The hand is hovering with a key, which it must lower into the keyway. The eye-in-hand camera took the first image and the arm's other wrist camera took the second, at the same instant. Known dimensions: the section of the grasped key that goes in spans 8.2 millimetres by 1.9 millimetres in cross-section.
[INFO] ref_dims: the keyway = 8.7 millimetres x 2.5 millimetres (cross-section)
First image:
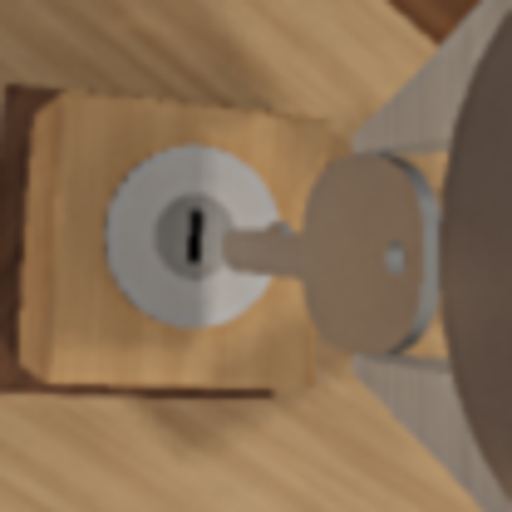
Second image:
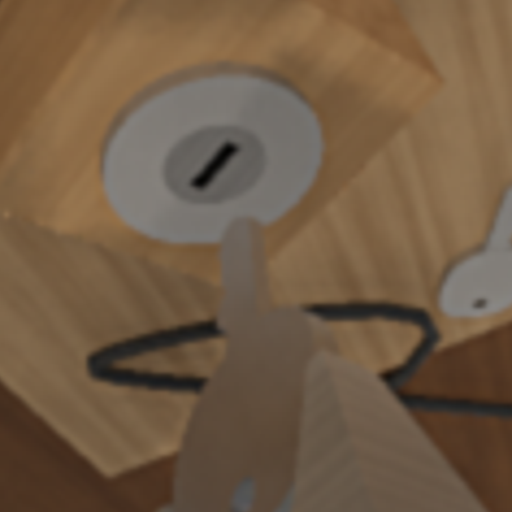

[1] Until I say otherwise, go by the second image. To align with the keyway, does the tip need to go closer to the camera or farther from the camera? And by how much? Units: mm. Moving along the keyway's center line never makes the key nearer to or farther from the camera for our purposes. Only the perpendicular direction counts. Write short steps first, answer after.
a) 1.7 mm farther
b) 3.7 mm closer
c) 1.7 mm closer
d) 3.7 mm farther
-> The second image: tip at (235, 228), keyway at (214, 165)
The first image: tip at (226, 243), keyway at (195, 236)
Let g be the gap along the axis, d the offset away from the second image's camera, and s the offset to the right in the second image
s ≈ 0.2 mm
In the second image it looks 8.1 mm out along the axis: 0.69 g + 0.73 d = 8.1
In the first image it looks 4.6 mm out along the axis: 0.27 g - 0.64 d - 0.72 s = 4.6
Solving: g = 13.5 mm, d = -1.7 mm
=> a

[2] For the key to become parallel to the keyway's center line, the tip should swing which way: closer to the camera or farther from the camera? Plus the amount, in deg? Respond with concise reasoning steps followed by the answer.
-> If it were straight, the key would be seen about 47° from end-on
It's seen about 36° from end-on
Its rear end leans 47 - 36 = 11° closer to the camera, so its tip points farther from the camera
=> 11° closer
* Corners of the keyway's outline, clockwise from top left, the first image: (189, 209), (204, 210), (201, 263), (186, 262)
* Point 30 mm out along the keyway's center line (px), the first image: (254, 232)
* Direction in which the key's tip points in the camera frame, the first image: [-0.65, -0.05, 0.76]
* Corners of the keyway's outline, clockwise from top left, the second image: (226, 140), (241, 146), (203, 190), (188, 184)
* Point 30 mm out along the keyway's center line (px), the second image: (267, 339)
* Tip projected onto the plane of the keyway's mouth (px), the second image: (213, 156)
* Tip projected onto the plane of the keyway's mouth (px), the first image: (201, 244)
